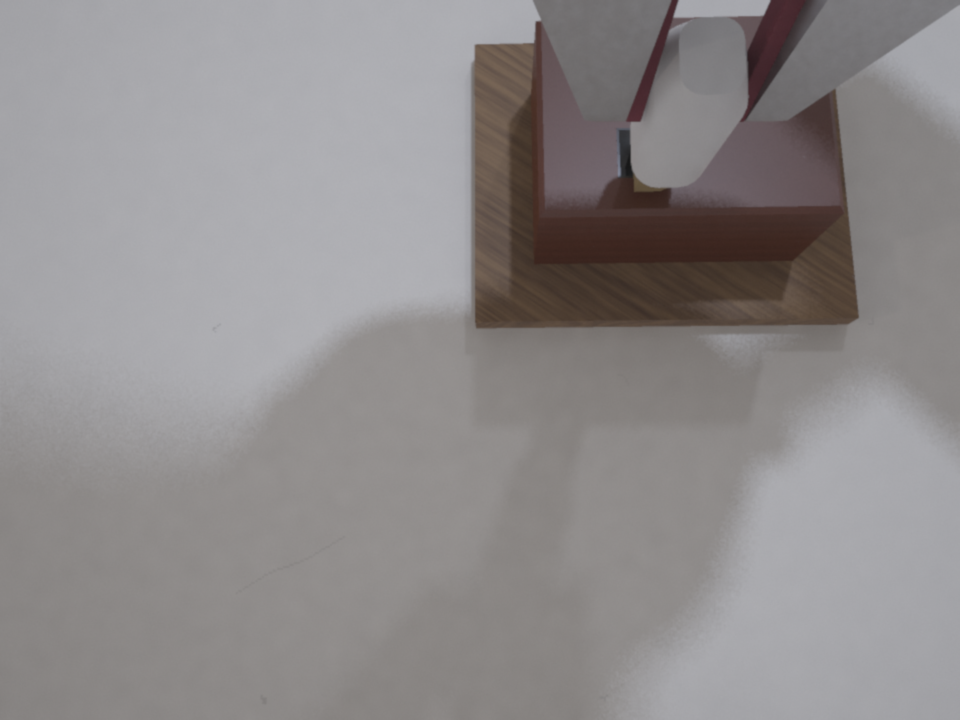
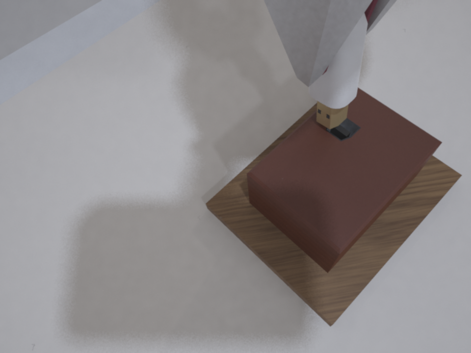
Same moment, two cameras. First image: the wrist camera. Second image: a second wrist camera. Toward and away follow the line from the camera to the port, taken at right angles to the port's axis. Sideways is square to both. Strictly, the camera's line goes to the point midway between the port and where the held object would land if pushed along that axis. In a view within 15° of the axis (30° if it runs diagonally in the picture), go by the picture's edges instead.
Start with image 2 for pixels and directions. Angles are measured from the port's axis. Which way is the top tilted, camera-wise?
Away from the camera.
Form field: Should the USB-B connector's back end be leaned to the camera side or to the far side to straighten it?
The back end should be leaned 5° to the camera side.
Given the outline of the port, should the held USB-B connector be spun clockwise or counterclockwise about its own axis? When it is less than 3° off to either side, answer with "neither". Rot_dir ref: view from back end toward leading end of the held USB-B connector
neither
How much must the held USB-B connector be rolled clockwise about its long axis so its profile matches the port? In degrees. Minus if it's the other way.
0
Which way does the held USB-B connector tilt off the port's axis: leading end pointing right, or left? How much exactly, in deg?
Right, 6°
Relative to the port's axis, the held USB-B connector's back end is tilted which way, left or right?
Left
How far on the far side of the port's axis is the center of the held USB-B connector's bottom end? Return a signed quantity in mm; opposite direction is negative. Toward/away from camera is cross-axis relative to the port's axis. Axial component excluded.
0.5
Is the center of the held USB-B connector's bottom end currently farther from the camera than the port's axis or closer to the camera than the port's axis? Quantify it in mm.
Farther, 0.5 mm
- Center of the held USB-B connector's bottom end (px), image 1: (654, 168)
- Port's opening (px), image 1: (642, 152)
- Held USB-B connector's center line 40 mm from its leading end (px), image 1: (707, 65)
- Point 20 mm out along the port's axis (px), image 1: (665, 90)
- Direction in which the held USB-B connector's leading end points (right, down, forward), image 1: [0.07, 0.06, 1.00]
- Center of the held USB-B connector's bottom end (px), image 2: (329, 119)
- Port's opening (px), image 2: (341, 127)
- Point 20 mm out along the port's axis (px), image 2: (353, 89)
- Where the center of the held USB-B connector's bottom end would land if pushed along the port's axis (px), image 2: (328, 123)
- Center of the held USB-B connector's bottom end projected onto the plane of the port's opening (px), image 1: (652, 174)
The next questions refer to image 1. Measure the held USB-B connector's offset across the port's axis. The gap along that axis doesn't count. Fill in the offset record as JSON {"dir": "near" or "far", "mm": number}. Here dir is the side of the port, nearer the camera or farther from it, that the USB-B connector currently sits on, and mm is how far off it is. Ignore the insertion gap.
{"dir": "near", "mm": 3.3}
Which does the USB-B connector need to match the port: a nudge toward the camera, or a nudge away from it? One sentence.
It needs a nudge away from the camera.
